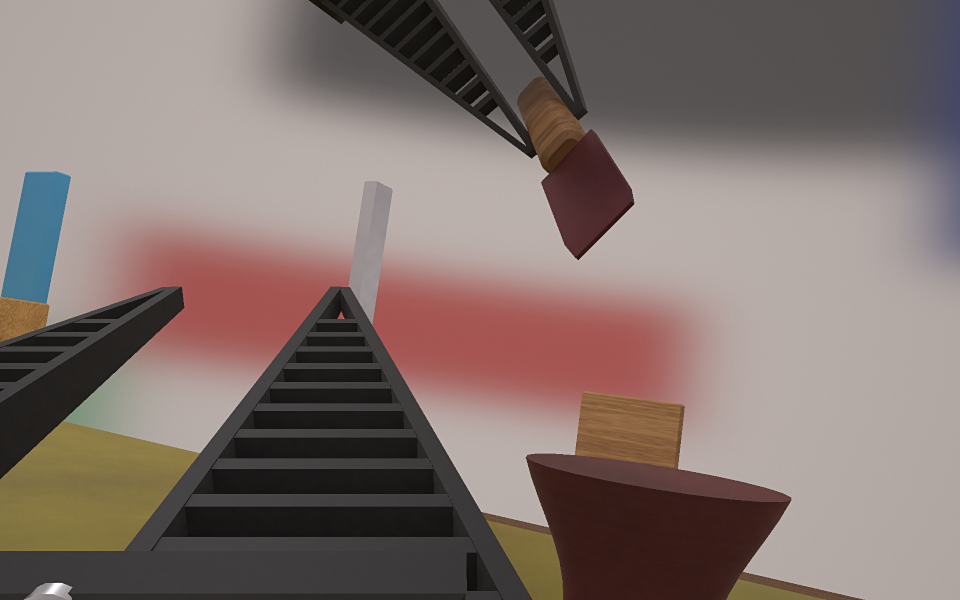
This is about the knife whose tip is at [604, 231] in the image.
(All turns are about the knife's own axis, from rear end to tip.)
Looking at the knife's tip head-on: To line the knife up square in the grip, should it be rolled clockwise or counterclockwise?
clockwise
